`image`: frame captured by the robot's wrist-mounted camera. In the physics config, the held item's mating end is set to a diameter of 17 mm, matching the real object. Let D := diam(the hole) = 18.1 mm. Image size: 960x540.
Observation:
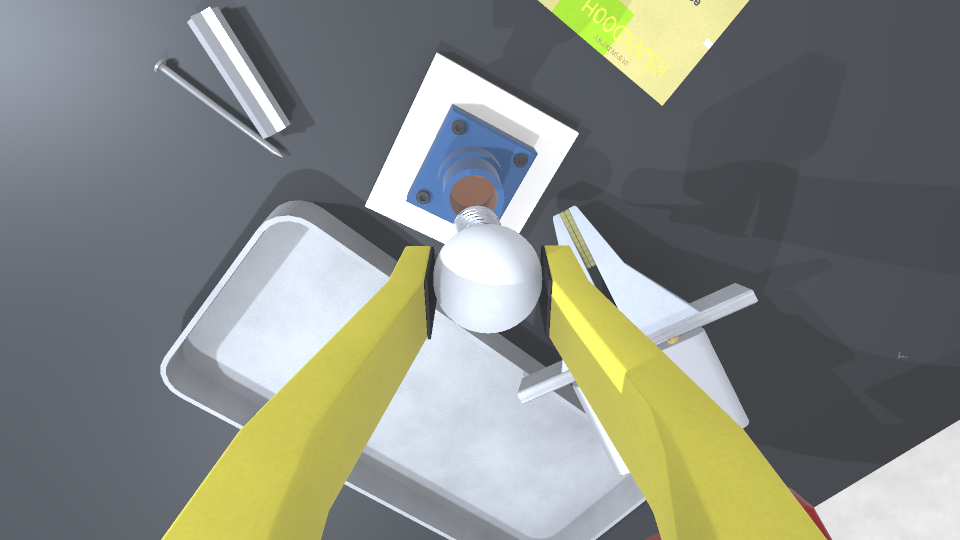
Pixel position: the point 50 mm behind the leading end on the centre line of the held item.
(493, 303)
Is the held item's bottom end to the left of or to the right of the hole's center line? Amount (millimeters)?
Left, 0.6 mm
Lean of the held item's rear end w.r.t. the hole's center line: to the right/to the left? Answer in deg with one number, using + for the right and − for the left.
1
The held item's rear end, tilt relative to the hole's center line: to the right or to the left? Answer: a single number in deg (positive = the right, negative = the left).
1
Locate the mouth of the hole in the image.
(473, 198)
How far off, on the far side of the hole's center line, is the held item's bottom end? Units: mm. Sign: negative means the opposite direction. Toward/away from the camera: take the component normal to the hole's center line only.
3.8
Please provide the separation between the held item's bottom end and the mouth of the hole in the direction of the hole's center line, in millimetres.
20.2 mm
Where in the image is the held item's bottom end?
(476, 227)
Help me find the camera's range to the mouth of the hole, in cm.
20.9 cm
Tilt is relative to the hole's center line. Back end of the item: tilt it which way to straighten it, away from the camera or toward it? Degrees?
Toward the camera, 4°
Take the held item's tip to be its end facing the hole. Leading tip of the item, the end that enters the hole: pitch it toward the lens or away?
Away
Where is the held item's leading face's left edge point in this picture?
(454, 230)
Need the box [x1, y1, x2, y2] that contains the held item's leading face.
[454, 206, 498, 247]
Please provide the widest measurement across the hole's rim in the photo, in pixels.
48 px
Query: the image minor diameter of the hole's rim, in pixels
46 px
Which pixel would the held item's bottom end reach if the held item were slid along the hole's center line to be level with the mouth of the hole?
(473, 208)
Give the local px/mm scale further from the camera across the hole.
2.6
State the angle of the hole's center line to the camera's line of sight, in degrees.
18°
